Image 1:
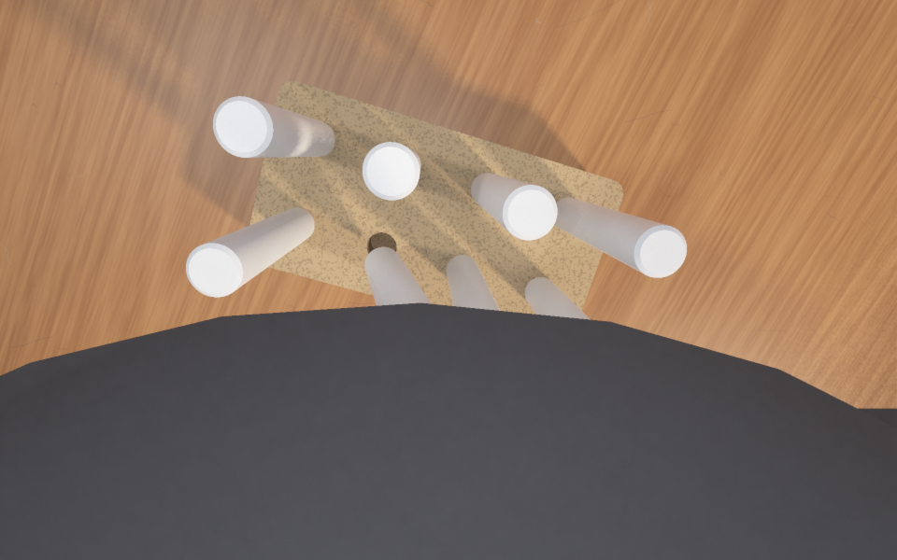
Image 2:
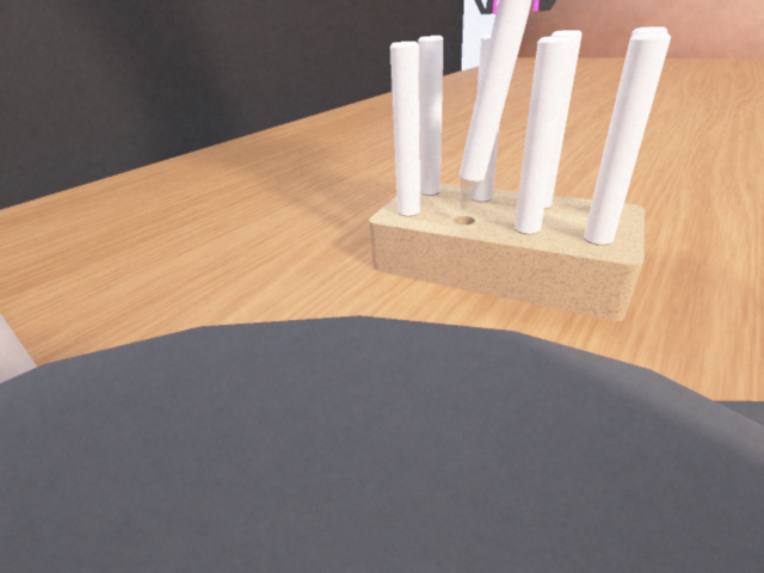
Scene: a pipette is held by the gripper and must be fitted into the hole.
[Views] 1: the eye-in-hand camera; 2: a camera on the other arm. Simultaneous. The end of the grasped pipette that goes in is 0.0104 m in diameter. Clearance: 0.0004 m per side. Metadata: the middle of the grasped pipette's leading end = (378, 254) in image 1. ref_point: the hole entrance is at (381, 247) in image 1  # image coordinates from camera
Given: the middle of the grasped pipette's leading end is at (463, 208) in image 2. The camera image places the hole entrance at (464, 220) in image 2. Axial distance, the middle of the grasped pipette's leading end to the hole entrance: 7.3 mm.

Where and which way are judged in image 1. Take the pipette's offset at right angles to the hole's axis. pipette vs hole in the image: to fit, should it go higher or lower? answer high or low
high
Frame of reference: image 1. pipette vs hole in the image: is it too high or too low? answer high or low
low
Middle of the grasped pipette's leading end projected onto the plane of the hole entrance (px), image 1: (380, 251)
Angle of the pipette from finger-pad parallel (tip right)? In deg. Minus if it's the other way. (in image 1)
-10
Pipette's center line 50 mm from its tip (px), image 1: (395, 291)
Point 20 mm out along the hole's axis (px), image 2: (466, 182)
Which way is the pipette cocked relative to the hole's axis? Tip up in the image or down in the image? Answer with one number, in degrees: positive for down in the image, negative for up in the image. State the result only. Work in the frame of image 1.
-1
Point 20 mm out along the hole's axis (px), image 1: (377, 257)
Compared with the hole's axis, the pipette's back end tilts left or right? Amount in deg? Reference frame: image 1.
Right, 10 degrees
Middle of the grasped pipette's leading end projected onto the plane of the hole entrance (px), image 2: (462, 221)
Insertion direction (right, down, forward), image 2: [0.06, 0.82, 0.57]
